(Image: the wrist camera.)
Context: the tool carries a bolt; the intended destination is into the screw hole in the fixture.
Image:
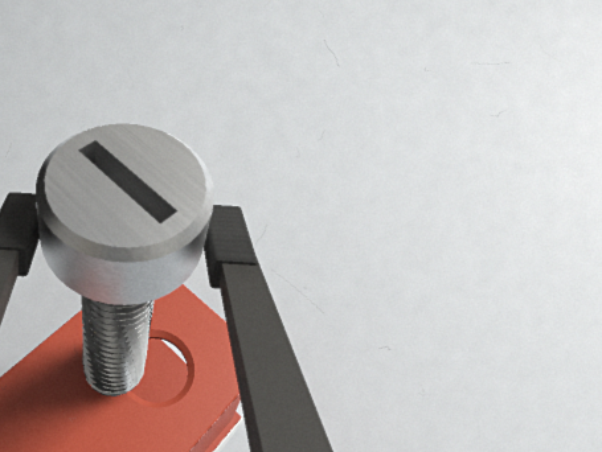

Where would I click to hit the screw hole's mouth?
[155, 366]
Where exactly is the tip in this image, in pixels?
[113, 365]
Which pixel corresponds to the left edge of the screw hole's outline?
[122, 362]
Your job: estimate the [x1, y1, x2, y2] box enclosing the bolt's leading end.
[85, 338, 141, 394]
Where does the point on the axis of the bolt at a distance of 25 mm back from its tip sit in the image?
[116, 328]
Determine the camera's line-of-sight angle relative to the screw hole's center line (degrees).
23.8
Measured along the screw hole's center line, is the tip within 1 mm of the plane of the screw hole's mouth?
Yes
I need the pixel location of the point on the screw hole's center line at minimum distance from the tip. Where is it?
[155, 366]
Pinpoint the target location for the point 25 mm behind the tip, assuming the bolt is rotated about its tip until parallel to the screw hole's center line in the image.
[115, 328]
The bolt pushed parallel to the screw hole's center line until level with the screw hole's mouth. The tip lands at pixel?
[113, 366]
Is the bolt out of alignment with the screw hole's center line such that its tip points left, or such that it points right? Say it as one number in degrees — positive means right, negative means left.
-0.4
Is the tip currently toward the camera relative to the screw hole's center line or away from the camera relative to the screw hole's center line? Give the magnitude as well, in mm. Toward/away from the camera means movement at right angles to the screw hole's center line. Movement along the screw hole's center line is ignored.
1.6 mm toward
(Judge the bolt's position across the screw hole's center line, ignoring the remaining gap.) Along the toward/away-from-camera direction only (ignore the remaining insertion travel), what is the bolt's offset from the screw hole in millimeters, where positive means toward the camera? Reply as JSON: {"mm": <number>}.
{"mm": 1.6}
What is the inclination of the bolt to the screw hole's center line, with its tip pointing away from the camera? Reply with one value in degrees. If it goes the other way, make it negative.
0.0
